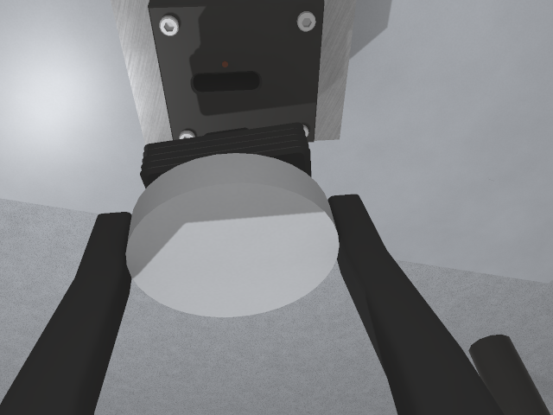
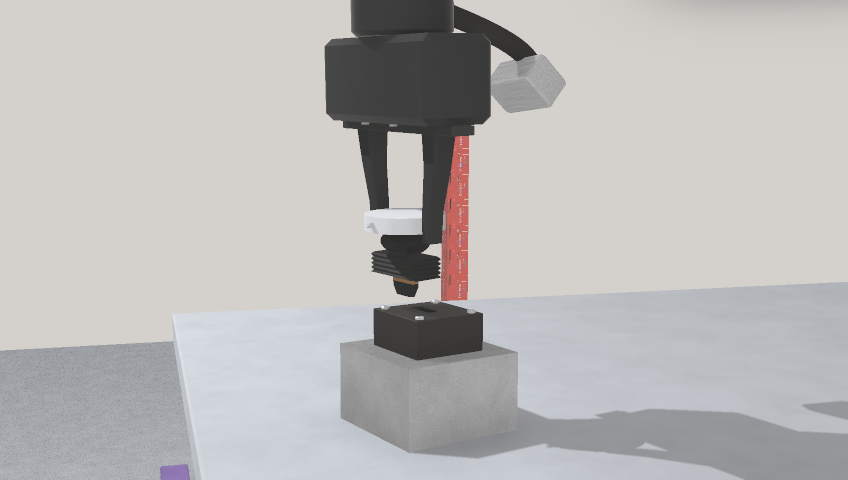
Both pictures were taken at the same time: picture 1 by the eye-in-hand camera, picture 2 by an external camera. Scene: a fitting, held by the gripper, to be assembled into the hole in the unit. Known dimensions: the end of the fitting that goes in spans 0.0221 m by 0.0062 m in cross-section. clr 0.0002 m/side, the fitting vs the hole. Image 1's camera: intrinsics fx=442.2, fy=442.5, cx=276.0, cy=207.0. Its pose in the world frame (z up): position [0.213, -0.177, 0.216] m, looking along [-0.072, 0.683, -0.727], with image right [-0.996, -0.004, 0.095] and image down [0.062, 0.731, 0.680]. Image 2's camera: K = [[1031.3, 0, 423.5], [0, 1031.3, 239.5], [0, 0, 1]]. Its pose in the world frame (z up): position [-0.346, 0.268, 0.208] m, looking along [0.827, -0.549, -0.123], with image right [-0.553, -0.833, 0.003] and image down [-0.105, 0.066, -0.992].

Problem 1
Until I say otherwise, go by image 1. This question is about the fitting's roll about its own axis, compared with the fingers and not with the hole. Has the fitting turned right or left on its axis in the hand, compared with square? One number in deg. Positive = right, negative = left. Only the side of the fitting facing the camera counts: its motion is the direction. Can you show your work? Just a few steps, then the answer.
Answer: Across its tip, its midline runs from (204, 138) to (250, 132)
Square in the fingers, that would run from (203, 137) to (250, 134)
So it's rolled about 6° left
=> -6
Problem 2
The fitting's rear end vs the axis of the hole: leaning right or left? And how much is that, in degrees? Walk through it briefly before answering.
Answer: Tip at (227, 135)
50 mm back along its center line: (234, 247)
If it were straight, that would be at (229, 244)
The difference has a component of 4.9 px right
At about 3.87 px/mm, that's 4.9 / 3.87 = 1.3 mm
Its rear end leans asin(1.3 / 50) = 1° that way, so its tip points left
=> 1° right
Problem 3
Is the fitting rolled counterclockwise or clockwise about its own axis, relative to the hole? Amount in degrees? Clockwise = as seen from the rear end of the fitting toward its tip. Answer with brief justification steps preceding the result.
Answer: Across its tip, its midline runs from (204, 138) to (250, 132)
Matched to the hole, that would run from (203, 137) to (250, 134)
So it's rolled about 6° counterclockwise
=> 6° counterclockwise
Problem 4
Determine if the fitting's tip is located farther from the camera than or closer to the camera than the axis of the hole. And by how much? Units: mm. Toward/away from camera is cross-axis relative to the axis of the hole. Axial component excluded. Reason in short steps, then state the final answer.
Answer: Image 1: tip at (227, 135), hole at (226, 83)
Image 2: tip at (405, 295), hole at (423, 309)
Let g be the gap along the axis, d the offset away from image 1's camera, and s the offset to the right in image 1
s ≈ -0.2 mm
In image 1 it looks 17.1 mm out along the axis: 0.46 g + 0.89 d = 17.1
In image 2 it looks 9.3 mm out along the axis: 0.98 g - 0.1 d - 0.16 s = 9.3
Solving: g = 10.8 mm, d = 13.6 mm
=> 13.6 mm farther
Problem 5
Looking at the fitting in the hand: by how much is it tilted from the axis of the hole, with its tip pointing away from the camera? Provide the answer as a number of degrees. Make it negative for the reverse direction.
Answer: -2
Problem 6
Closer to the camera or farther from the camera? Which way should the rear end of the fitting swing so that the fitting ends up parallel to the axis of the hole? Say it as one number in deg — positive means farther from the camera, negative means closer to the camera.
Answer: -2
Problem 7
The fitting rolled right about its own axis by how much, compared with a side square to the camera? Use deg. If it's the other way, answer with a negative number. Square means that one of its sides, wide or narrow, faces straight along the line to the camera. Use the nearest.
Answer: -6
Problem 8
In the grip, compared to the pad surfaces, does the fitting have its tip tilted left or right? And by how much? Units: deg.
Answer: 0°
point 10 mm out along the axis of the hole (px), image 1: (226, 98)
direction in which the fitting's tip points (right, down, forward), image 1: [-0.12, -0.70, 0.70]
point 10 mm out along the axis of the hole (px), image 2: (423, 294)
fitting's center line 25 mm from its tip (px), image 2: (405, 257)
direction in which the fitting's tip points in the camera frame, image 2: [0.01, 0.99, 0.16]
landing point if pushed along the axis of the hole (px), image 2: (405, 311)
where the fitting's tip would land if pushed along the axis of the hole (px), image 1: (226, 118)
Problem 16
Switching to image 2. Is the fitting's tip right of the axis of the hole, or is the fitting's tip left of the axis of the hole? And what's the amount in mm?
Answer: 12.0 mm left
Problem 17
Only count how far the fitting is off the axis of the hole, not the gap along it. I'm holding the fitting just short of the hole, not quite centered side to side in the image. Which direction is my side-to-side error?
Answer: Leftward.
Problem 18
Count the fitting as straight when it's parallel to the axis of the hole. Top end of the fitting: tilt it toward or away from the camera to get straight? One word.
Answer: away
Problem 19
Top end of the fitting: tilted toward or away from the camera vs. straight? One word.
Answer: toward
